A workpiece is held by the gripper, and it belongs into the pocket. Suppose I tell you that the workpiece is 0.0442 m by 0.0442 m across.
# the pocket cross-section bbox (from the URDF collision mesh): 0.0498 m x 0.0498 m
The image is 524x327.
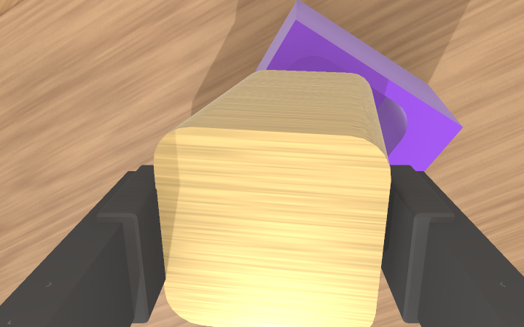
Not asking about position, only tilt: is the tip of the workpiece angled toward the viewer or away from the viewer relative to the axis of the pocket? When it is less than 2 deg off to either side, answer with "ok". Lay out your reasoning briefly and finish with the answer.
If it were straight, the workpiece would be seen about 23° from end-on
It's seen about 16° from end-on
Its rear end leans 23 - 16 = 7° toward the viewer, so its tip points away from the viewer
=> away

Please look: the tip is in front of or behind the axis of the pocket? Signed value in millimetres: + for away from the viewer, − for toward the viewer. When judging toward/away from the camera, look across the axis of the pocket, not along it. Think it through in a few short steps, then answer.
Tip at (304, 135), pocket at (323, 137)
Gap along the axis ≈ 8.9 mm
Pushed straight in, it lands at (304, 125)
Its miss has a component of 13.0 px toward the viewer
Scale that way ≈ 2.5 px/mm
Offset = 13.0 / 2.5 = 5.2 mm
=> -5.2

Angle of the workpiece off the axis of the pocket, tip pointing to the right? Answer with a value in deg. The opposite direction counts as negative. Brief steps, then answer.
Tip at (304, 135)
50 mm back along its center line: (286, 187)
If it were straight, that would be at (305, 211)
The difference has a component of 17.3 px to the left
At about 3.93 px/mm, that's 17.3 / 3.93 = 4.4 mm
Its rear end leans asin(4.4 / 50) = 5° that way, so its tip points to the right
=> 5

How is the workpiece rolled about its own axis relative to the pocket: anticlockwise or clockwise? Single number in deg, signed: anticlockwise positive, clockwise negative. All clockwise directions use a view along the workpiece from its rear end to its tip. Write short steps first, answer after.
Across its tip, its midline runs from (243, 131) to (368, 138)
Matched to the pocket, that would run from (251, 100) to (356, 168)
So it's rolled about 31° anticlockwise
=> 31

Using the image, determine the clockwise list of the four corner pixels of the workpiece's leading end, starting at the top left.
(242, 68), (374, 73), (363, 197), (244, 188)

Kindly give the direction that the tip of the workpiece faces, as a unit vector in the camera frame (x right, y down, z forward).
[0.15, -0.36, 0.92]

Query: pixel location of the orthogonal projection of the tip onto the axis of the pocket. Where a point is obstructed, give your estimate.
(324, 147)
